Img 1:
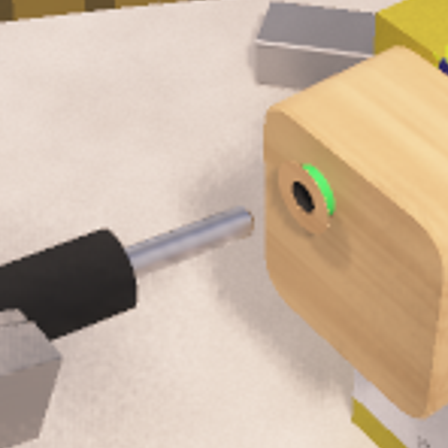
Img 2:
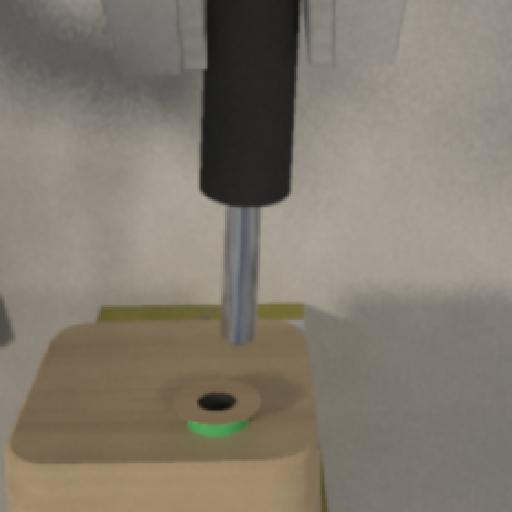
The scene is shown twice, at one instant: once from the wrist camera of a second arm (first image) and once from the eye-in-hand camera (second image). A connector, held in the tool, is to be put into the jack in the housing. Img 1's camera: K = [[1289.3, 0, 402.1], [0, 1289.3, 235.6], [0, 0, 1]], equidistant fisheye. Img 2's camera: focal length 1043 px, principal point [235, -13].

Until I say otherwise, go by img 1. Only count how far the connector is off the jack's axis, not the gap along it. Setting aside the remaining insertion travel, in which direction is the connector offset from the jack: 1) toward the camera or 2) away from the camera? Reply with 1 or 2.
2
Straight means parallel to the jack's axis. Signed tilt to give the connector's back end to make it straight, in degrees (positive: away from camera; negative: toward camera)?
+2°
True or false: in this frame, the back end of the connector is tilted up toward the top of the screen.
True
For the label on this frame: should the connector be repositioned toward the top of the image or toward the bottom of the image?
Bottom
